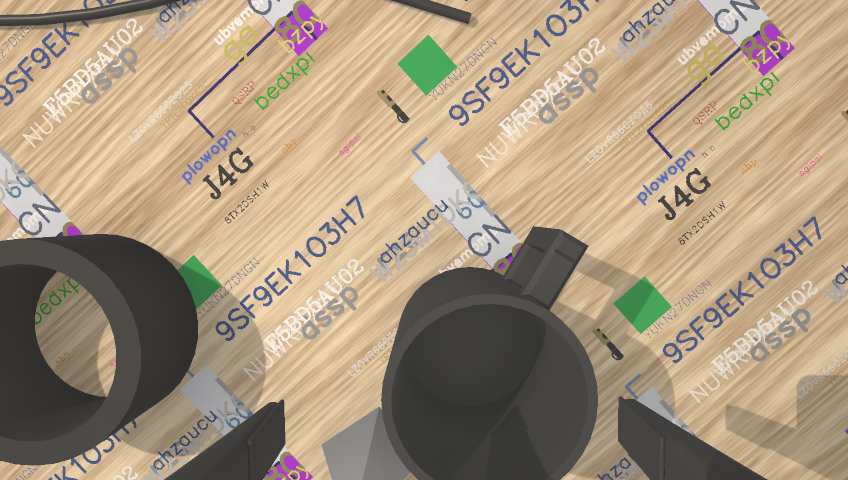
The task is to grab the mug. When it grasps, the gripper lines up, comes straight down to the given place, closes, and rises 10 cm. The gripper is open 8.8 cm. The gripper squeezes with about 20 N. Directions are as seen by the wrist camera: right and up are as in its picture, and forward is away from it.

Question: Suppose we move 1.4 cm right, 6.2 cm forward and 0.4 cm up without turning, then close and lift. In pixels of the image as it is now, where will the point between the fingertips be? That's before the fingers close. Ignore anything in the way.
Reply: (475, 349)

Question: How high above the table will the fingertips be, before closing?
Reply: 5.6 cm

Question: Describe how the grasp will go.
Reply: It's held firmly, and lifts cleanly.
